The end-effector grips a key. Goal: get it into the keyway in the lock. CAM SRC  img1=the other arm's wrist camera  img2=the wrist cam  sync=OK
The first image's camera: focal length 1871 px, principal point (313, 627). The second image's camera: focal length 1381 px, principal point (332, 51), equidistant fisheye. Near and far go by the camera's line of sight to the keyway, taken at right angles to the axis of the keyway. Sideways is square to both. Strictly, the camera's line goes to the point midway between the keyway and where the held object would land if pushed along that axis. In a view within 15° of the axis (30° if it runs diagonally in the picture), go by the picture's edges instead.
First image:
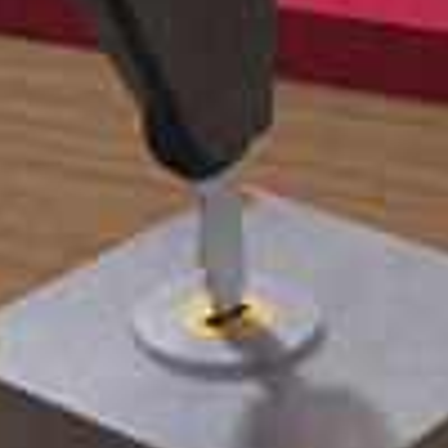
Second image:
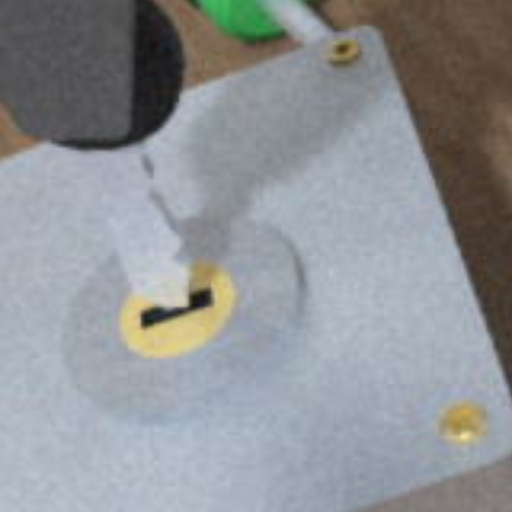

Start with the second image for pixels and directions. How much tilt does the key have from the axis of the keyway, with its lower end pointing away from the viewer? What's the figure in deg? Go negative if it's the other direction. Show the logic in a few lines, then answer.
Lower end at (178, 299)
20 mm back along its center line: (128, 172)
If it were straight, that would be at (109, 182)
The difference has a component of 0.0 px away from the viewer
At about 5.69 px/mm, that's 0.0 / 5.69 = 0.0 mm
Its tail end leans asin(0.0 / 20) = 0° that way
Final answer: 0
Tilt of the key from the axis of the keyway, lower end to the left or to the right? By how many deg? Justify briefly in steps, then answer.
Lower end at (178, 299)
20 mm back along its center line: (128, 172)
If it were straight, that would be at (109, 182)
The difference has a component of 21.5 px to the right
At about 9.27 px/mm, that's 21.5 / 9.27 = 2.3 mm
Its tail end leans asin(2.3 / 20) = 7° that way, so its lower end points to the left
Final answer: left, 7°
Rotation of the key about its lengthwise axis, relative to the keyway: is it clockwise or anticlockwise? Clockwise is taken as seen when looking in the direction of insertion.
clockwise
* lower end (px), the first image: (223, 309)
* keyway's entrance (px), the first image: (226, 314)
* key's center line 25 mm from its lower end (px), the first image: (209, 170)
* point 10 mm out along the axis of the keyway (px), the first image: (224, 257)
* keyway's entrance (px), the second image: (176, 308)
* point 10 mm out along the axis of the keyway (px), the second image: (143, 253)
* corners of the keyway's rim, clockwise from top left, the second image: (139, 311), (211, 286), (214, 305), (142, 330)
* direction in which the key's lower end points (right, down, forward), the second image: [0.20, 0.79, 0.57]
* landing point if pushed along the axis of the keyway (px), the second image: (182, 306)
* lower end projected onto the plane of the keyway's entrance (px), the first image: (223, 316)
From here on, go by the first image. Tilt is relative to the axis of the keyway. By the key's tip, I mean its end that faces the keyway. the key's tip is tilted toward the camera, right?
no
